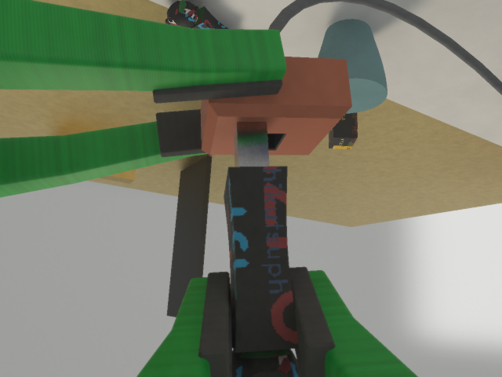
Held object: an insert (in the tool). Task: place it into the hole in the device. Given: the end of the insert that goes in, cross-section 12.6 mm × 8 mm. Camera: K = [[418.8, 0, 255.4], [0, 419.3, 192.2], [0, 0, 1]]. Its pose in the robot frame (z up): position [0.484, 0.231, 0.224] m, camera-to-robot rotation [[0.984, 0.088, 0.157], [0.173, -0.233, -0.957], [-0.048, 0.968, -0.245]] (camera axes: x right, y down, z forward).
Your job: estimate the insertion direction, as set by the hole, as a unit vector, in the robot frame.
[-0.11, -0.01, -0.99]

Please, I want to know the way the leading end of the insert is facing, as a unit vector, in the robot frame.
[-0.10, -0.03, -0.99]

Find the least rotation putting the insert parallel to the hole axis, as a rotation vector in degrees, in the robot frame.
[1, 1, 0]

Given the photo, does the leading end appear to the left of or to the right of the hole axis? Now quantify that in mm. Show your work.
Leading end at [249, 130], hole at [265, 142]
Gap along the axis ≈ 0.3 mm
Pushed straight in, it lands at [249, 129]
Its miss has a component of 15.7 px to the left
Scale that way ≈ 3.43 px/mm
Offset = 15.7 / 3.43 = 4.6 mm
Final answer: 4.6 mm left

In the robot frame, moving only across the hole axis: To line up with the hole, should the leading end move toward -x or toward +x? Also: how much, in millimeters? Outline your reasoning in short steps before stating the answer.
Move to the right ≈ 4.6 mm, along [0.97, 0.20, -0.11]
Move further from the camera ≈ 10.8 mm, along [0.20, -0.98, -0.01]
x: 4.6 × 0.97 + 10.8 × 0.2 = 6.6 mm
Final answer: 6.6 mm +x

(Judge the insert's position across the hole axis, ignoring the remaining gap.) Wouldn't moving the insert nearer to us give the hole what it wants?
No

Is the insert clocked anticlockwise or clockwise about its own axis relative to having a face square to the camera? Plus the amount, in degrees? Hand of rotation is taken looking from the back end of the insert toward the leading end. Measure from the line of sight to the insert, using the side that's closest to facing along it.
7° clockwise

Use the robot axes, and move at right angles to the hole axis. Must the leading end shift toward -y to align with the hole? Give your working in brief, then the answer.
Move to the right ≈ 4.6 mm, along [0.97, 0.20, -0.11]
Move further from the camera ≈ 10.8 mm, along [0.20, -0.98, -0.01]
y: 4.6 × 0.2 + 10.8 × -0.98 = -9.7 mm
Final answer: yes

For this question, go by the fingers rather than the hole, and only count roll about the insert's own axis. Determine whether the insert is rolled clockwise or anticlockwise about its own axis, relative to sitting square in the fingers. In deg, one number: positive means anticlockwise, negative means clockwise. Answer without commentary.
-5

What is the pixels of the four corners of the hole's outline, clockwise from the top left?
[255, 133], [284, 134], [275, 149], [248, 149]

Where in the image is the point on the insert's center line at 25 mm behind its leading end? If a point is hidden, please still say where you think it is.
[254, 218]

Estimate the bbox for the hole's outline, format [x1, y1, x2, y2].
[248, 133, 284, 149]

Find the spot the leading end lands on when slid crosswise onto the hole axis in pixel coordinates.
[265, 143]

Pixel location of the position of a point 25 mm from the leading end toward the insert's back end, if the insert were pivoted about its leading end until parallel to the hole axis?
[254, 219]
